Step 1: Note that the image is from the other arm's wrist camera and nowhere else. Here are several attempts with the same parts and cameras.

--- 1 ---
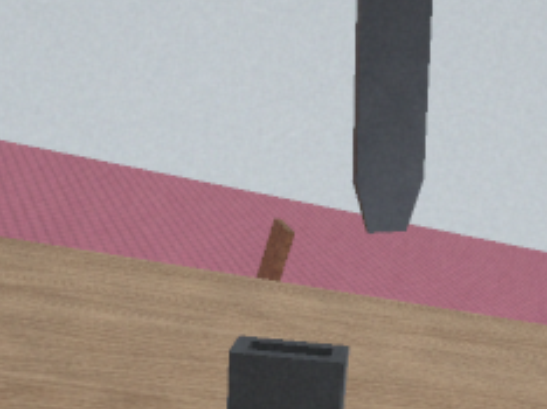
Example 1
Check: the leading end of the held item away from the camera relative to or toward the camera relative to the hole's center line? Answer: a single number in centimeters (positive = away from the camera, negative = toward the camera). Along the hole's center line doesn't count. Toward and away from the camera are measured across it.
0.33
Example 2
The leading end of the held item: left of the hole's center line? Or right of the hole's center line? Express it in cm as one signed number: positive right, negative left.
1.40
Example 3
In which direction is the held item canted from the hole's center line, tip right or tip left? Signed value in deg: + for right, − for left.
4
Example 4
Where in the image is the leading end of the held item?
(386, 231)
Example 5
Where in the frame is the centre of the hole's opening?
(290, 348)

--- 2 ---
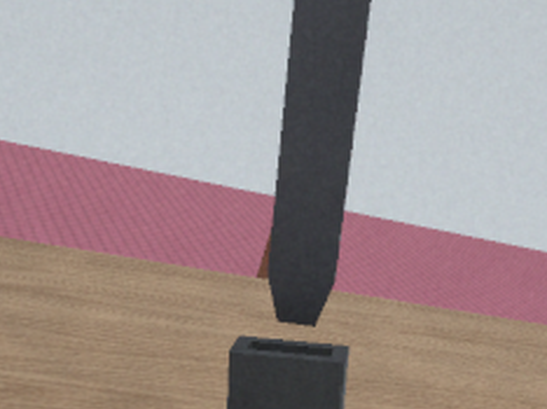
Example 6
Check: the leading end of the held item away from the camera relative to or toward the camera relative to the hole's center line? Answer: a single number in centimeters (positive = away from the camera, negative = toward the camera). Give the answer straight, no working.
0.57
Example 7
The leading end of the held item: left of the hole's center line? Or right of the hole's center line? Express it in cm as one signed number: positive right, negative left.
0.07
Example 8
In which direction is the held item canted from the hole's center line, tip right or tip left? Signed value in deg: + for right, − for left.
-3
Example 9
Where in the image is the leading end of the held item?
(296, 323)
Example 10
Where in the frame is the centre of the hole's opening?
(290, 348)

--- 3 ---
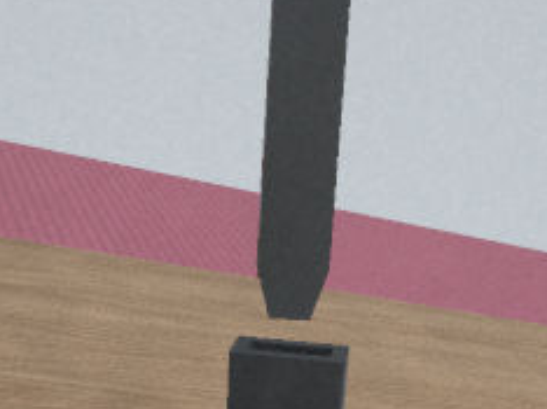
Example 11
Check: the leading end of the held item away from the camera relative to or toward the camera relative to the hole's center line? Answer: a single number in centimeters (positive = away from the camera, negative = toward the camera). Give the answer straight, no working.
-0.55
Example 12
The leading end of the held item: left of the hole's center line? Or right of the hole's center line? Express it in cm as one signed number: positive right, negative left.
-0.05
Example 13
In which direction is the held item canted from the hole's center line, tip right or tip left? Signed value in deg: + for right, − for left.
0
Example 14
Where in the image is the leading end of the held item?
(289, 319)
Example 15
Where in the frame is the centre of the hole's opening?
(290, 348)

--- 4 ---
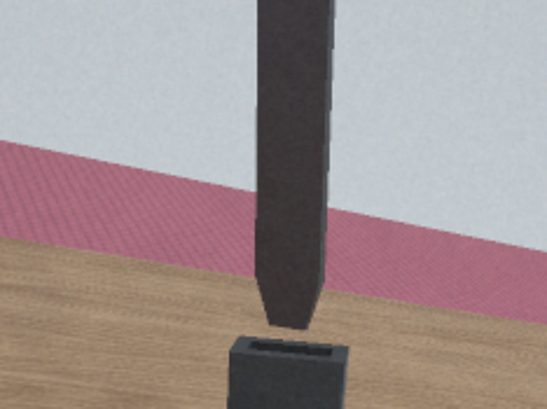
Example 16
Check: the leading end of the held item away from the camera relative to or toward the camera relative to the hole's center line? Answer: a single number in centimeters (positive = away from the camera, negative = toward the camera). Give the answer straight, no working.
-0.46
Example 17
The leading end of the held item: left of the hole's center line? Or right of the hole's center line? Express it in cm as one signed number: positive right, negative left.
-0.06
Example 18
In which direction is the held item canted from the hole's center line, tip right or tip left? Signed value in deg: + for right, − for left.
2
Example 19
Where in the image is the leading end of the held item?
(288, 327)
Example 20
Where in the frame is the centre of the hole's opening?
(290, 348)

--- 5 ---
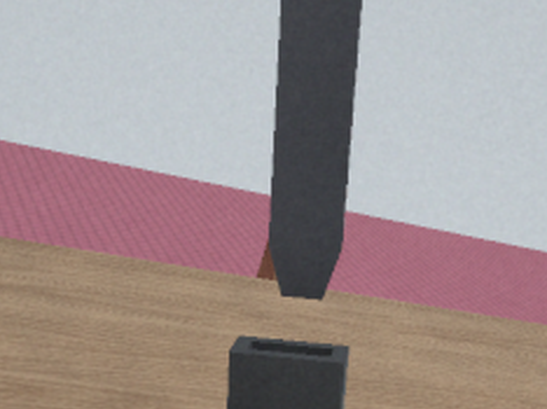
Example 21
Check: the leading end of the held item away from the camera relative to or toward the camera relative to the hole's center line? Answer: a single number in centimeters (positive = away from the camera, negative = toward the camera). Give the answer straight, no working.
-0.50
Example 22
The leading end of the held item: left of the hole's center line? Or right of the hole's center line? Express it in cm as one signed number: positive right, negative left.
0.13
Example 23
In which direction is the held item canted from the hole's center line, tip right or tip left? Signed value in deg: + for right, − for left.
0
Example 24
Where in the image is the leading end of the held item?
(302, 297)
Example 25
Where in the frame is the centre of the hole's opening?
(290, 348)

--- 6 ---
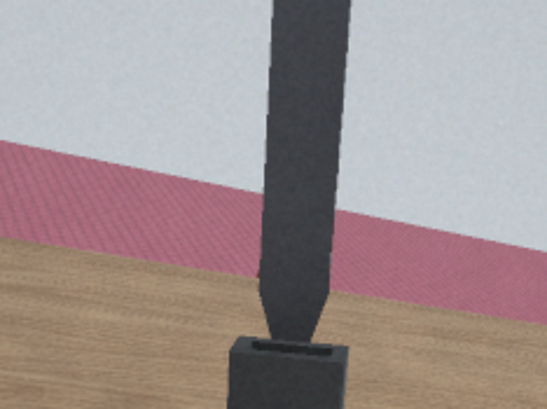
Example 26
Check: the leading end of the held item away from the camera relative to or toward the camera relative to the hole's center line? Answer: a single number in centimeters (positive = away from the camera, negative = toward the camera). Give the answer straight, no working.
0.00
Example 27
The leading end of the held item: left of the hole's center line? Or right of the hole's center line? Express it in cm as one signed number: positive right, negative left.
0.00
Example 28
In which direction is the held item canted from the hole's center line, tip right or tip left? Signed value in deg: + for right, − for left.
0
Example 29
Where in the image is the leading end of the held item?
(290, 340)
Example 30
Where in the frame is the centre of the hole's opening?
(290, 348)

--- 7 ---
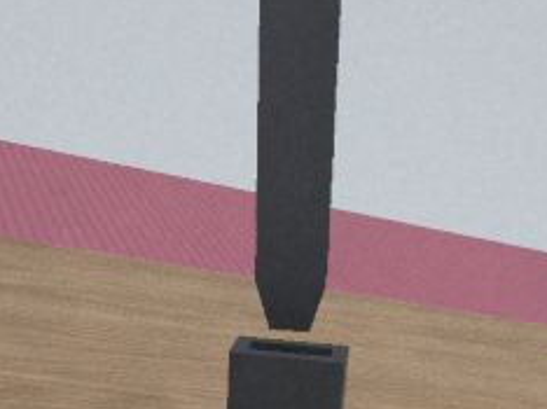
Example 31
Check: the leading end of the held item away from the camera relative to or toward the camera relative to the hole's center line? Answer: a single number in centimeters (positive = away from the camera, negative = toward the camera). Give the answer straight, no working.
-0.27
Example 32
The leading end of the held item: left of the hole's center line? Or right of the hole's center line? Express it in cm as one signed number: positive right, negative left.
-0.03
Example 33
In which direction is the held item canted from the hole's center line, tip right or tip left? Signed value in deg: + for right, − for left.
2
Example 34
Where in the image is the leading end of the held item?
(289, 329)
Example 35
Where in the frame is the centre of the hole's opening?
(290, 348)

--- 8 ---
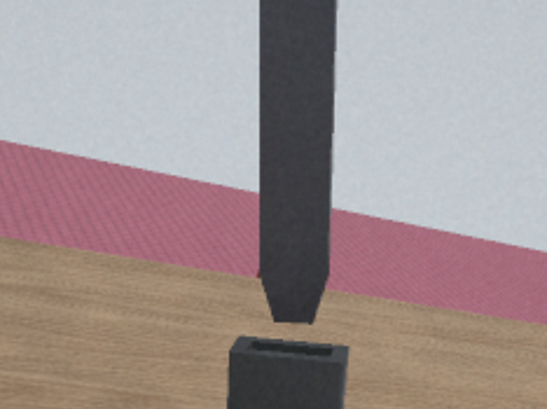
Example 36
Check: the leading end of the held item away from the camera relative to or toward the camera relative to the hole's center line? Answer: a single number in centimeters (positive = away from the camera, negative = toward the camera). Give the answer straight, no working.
0.16
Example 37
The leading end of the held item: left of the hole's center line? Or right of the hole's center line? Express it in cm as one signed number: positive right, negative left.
0.03
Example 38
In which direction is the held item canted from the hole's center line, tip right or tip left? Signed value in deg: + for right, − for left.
3
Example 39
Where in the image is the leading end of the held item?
(293, 322)
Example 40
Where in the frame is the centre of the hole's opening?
(290, 348)
